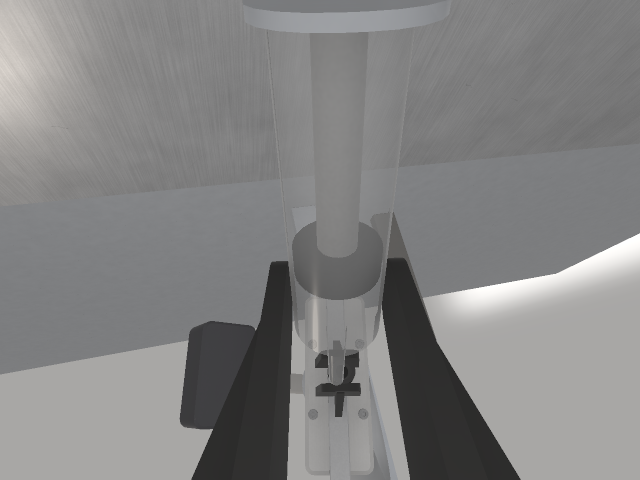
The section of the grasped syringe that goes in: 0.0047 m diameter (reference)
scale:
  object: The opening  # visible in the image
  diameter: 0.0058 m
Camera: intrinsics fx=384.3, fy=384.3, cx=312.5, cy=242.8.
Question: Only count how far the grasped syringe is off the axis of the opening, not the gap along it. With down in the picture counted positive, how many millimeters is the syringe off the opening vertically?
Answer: 2 mm
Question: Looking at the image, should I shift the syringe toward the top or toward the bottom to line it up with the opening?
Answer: Shift it toward the top of the image.
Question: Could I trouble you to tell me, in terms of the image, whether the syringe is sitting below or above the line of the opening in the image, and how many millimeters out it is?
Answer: Below, 2 mm
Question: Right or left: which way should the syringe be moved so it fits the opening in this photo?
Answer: right
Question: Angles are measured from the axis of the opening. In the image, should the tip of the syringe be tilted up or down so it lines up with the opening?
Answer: up
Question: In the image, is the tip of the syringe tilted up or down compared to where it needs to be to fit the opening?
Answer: down
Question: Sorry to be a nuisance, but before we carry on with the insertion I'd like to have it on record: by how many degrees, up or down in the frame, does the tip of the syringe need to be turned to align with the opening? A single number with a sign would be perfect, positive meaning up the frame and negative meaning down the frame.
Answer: +31°
